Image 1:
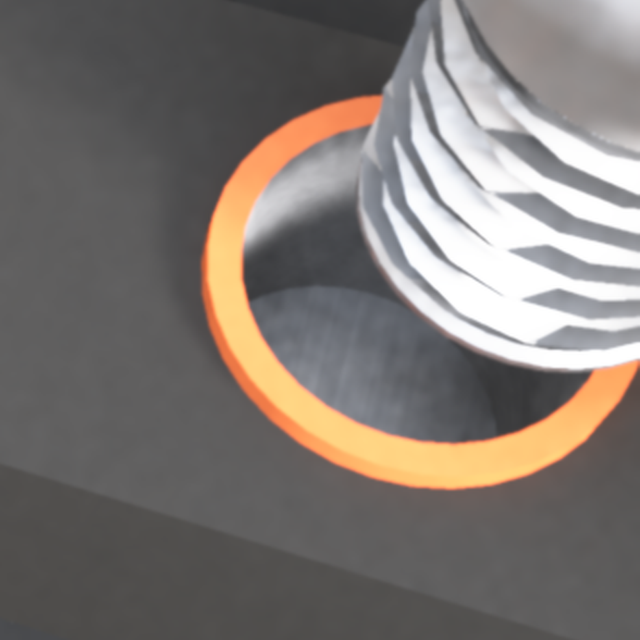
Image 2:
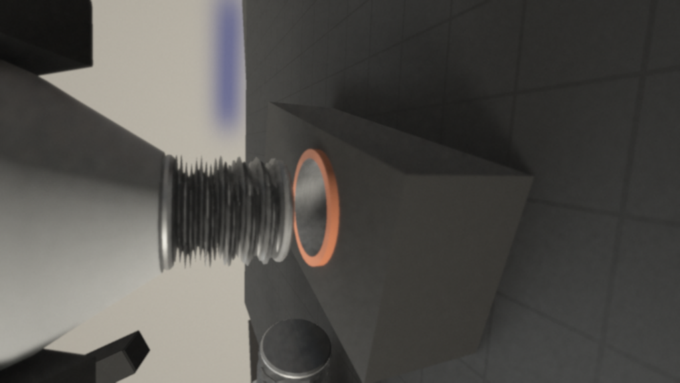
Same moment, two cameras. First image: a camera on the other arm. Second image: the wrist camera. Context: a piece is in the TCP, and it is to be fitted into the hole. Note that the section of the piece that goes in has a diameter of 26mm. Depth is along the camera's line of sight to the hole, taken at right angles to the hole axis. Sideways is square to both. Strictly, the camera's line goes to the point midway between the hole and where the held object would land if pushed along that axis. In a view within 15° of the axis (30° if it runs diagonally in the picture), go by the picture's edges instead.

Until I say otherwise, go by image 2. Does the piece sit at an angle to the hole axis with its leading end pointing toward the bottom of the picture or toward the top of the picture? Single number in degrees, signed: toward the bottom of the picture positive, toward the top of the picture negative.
1
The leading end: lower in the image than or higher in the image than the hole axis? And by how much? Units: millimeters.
Lower, 0.5 mm
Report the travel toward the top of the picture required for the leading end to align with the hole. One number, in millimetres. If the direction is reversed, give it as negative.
0.5
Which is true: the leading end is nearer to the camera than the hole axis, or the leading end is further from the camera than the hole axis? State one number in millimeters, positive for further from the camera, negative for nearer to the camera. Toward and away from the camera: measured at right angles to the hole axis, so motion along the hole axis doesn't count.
-5.0
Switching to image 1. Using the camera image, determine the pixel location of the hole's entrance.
(425, 277)
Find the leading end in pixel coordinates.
(536, 216)
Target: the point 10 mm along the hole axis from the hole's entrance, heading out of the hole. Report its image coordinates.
(468, 206)
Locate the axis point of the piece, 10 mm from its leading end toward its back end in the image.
(587, 134)
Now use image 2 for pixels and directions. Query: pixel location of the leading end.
(281, 210)
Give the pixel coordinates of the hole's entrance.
(308, 207)
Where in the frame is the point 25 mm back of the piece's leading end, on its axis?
(168, 211)
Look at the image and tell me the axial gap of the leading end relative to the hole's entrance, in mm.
8.9 mm
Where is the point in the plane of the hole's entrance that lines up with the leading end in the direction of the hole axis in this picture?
(314, 209)
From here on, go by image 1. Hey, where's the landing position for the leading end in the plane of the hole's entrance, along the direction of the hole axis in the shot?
(494, 278)
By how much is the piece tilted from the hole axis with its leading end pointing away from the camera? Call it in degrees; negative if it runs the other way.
-1
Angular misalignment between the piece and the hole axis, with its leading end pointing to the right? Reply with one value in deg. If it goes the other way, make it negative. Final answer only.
1
